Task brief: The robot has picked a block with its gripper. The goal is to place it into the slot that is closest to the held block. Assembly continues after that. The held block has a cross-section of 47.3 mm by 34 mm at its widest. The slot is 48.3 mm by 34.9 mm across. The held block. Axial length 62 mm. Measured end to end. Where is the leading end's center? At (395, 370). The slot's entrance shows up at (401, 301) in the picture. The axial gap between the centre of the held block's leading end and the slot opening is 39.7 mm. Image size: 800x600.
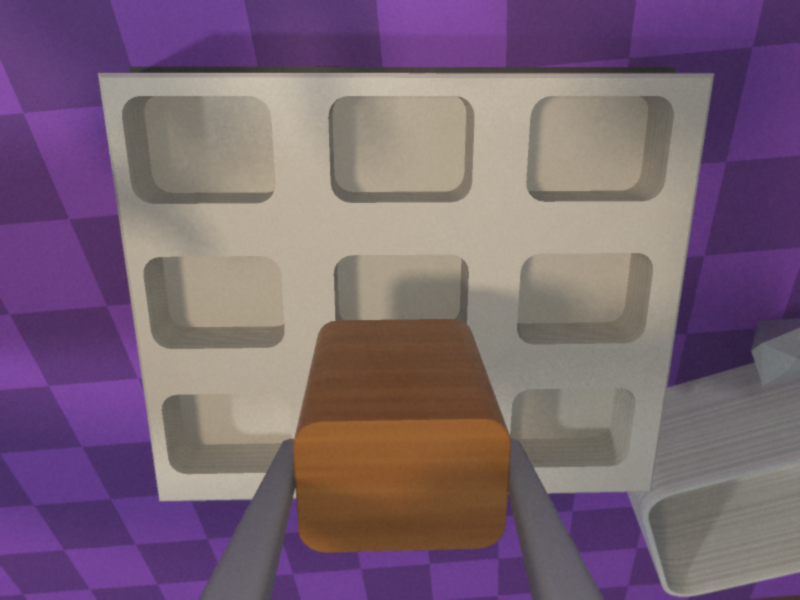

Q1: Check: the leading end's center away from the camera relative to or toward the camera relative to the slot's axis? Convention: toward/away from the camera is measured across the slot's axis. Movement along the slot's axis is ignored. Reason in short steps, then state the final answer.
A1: Leading end at (395, 370), slot at (401, 301)
Gap along the axis ≈ 39.7 mm
Pushed straight in, it lands at (392, 324)
Its miss has a component of 22.0 px away from the camera
Scale that way ≈ 2.58 px/mm
Offset = 22.0 / 2.58 = 8.5 mm
=> away
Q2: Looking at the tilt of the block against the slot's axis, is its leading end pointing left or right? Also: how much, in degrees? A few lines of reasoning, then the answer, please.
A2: Leading end at (395, 370)
50 mm back along its center line: (400, 459)
If it were straight, that would be at (400, 459)
The difference has a component of 0.0 px right
At about 4.2 px/mm, that's 0.0 / 4.2 = 0.0 mm
Its tail end leans asin(0.0 / 50) = 0° that way
=> 0°
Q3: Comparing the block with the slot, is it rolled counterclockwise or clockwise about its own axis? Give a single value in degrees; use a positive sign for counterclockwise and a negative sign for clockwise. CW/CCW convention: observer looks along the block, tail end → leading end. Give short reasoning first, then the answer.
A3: Across its leading end, its midline runs from (318, 371) to (471, 369)
Matched to the slot, that would run from (318, 371) to (471, 369)
So it's rolled about 0°
=> 0
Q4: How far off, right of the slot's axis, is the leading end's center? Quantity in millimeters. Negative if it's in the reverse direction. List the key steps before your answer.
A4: Leading end at (395, 370), slot at (401, 301)
Gap along the axis ≈ 39.7 mm
Pushed straight in, it lands at (392, 324)
Its miss has a component of 10.9 px left
Scale that way ≈ 2.75 px/mm
Offset = 10.9 / 2.75 = 4.0 mm
=> -4.0
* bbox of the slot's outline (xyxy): [333, 254, 469, 347]
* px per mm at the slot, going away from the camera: 2.6
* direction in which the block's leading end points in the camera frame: [-0.03, -0.33, 0.94]
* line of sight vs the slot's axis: 19°
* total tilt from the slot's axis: 0°
